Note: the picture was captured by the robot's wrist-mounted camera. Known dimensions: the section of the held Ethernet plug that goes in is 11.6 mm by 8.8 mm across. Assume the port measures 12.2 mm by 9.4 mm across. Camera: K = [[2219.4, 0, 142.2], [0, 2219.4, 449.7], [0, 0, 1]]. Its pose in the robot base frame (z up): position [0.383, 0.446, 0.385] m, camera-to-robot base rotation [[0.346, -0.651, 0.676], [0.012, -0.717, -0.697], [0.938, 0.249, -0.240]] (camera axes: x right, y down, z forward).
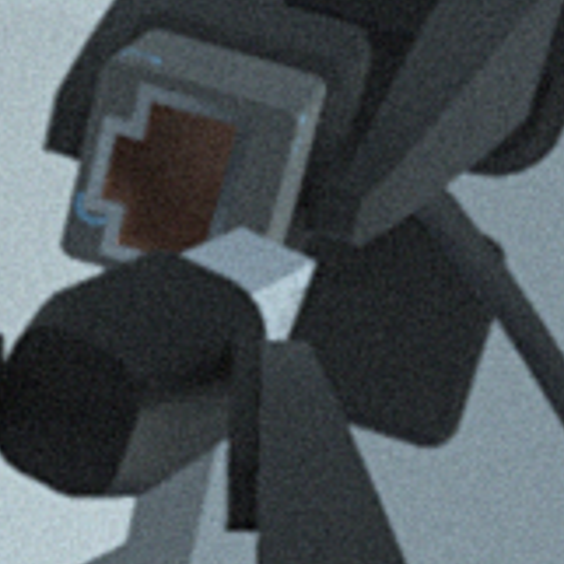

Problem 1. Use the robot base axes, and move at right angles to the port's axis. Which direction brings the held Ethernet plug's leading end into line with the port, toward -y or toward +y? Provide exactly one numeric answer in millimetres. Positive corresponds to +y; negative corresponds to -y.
7.5

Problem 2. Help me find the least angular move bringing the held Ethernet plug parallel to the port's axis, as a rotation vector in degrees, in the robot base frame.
[5, 11, 1]

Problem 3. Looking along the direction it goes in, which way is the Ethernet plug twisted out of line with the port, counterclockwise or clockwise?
It's twisted 5° clockwise out of line.

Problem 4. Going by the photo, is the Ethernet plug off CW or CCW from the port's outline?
It's off 5° CW.

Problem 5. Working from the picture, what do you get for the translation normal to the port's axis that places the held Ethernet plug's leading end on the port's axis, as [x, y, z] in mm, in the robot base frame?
[2.4, 7.5, -8.4]

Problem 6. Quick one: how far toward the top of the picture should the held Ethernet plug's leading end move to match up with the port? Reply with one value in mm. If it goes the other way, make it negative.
9.0

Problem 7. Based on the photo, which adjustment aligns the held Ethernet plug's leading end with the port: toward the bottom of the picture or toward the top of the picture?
Up

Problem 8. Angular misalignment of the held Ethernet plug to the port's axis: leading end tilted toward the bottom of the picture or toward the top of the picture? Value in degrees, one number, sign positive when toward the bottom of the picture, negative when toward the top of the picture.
3

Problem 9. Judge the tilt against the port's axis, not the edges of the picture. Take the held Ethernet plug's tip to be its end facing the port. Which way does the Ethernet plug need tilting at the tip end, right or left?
Left

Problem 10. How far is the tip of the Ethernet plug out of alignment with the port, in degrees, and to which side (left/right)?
12 degrees, right

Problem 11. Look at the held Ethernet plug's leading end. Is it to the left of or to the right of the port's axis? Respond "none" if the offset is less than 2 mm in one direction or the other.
Right

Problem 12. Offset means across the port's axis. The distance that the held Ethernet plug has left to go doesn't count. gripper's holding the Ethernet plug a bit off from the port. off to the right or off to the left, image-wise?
to the right

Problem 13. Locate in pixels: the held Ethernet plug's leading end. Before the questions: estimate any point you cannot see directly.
(255, 309)

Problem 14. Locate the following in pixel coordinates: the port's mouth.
(176, 185)

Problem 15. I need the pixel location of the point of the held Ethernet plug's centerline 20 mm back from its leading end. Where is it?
(152, 364)

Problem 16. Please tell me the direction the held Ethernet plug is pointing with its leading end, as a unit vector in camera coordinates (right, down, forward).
[0.41, -0.26, 0.87]

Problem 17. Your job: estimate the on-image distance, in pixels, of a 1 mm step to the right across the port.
12.2

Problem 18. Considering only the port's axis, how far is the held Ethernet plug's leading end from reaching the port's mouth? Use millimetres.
2.9 mm

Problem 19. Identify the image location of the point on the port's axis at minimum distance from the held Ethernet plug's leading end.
(168, 193)

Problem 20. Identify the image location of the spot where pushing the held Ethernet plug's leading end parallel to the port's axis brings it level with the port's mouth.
(261, 299)
